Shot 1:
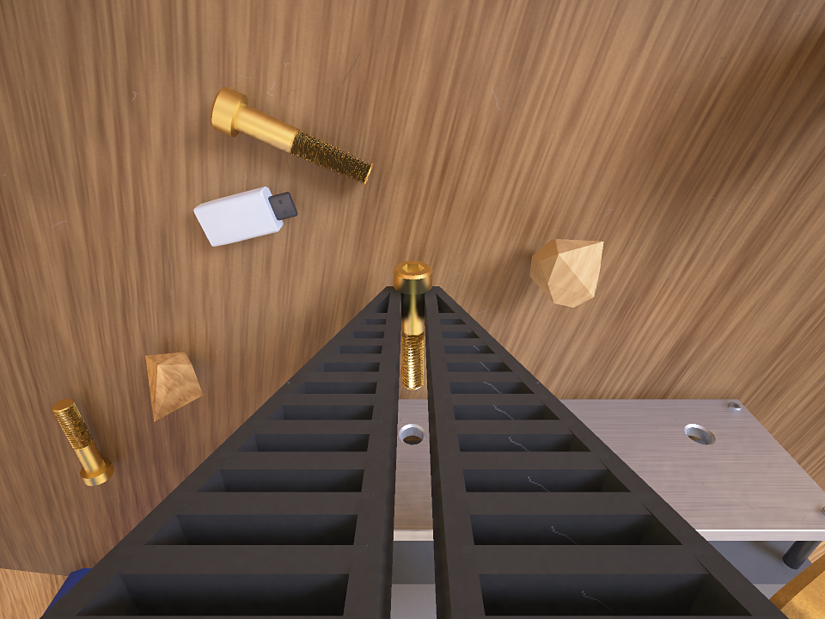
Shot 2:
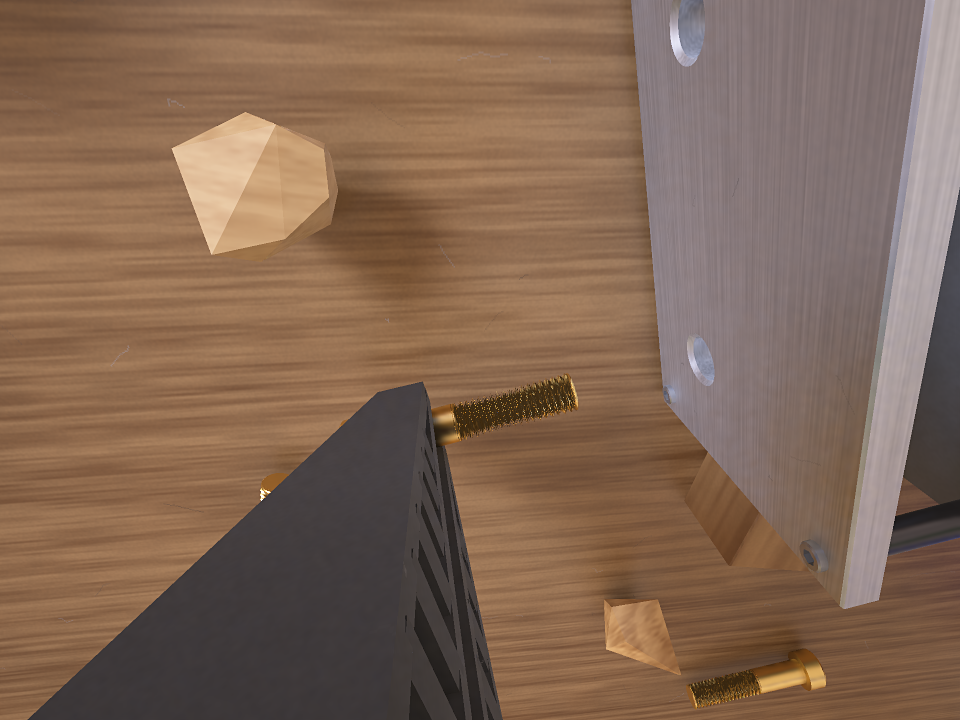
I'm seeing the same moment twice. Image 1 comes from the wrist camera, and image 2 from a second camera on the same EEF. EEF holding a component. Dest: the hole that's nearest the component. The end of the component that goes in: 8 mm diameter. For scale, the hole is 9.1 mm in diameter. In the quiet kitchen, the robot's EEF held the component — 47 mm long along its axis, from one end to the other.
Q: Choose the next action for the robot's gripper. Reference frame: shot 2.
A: It's lined up and straight, so guide it straight in.
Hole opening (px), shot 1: (412, 434)
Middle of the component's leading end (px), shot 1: (412, 383)
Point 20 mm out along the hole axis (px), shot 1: (412, 396)
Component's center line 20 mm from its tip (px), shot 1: (412, 338)
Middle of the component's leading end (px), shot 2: (572, 391)
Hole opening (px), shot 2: (700, 359)
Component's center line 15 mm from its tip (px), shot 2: (500, 410)
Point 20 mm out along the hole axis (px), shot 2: (602, 385)
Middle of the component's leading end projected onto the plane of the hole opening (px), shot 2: (698, 357)
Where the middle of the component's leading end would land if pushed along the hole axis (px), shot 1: (412, 433)
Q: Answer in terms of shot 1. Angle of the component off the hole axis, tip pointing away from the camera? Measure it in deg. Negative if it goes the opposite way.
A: 0
